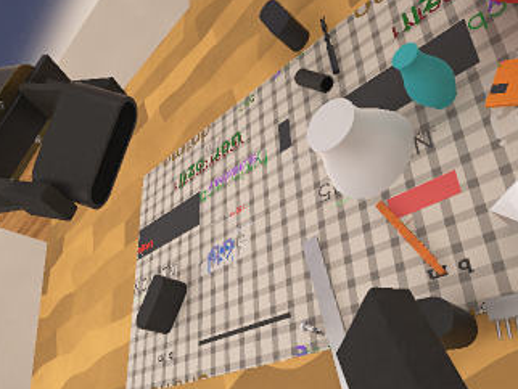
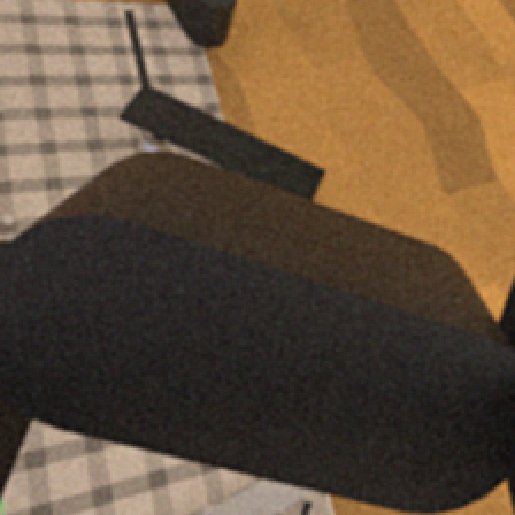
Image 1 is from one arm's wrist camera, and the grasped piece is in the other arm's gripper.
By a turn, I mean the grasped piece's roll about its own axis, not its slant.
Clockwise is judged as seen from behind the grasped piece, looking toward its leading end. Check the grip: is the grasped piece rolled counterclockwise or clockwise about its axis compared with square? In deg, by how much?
17° clockwise

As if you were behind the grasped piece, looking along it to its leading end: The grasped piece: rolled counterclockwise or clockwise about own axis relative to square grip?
Clockwise

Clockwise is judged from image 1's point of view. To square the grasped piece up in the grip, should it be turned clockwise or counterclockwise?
Clockwise
